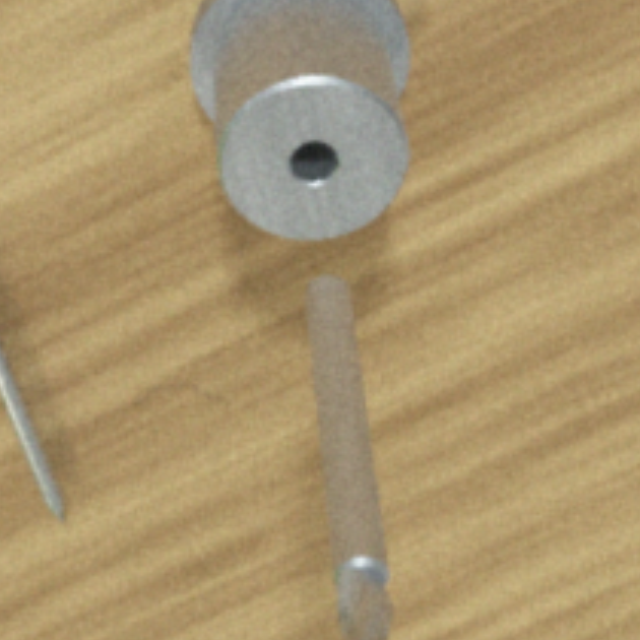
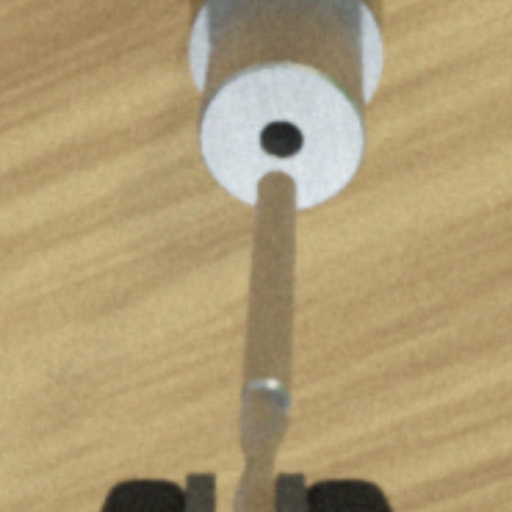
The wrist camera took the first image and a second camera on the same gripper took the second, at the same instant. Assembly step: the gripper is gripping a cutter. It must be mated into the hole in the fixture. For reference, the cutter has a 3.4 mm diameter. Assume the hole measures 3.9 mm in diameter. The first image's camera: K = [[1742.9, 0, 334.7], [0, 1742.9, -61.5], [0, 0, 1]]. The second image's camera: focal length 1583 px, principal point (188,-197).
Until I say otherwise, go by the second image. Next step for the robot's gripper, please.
Move the cutter 3 mm away from the viewer. Then guide it straight in.

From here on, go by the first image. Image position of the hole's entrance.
(313,163)

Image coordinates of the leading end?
(327,290)

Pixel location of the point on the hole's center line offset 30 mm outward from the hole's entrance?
(346,416)

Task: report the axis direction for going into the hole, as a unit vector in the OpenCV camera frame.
[-0.08, -0.43, 0.90]

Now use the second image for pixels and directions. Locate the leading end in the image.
(277,186)

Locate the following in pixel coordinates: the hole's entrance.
(281,140)

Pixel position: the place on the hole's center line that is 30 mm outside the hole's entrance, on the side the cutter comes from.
(270,353)

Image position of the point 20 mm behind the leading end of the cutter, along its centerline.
(269,333)

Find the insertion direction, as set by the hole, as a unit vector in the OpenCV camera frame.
[0.08, -0.32, 0.94]

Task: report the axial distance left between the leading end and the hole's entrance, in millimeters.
13

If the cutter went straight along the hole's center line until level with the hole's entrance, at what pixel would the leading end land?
(281,110)

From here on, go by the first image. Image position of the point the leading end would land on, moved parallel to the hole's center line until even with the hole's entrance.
(315,195)

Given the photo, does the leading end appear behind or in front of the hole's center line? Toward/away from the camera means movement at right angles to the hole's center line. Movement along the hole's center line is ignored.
Behind

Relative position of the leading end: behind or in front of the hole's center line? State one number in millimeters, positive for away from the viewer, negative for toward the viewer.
+3
